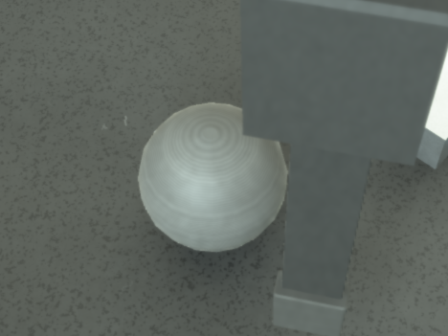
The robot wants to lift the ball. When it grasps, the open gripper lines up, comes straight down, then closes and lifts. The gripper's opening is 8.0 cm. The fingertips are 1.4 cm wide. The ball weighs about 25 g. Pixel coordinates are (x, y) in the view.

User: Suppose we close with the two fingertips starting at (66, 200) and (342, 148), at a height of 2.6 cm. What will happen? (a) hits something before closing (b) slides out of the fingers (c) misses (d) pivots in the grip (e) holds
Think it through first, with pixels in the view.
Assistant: Way in: clear.
The fingers overlap it by 1.7 cm from their tips.
Width at the pads: 4.0 cm
Once gripped, the pads press on it about 10° from head-on.
Weight: about 25 g
Center of mass: (213, 177), 0.1 cm horizontally from the middle of where it's gripped
The pads can hold that.
Answer: e
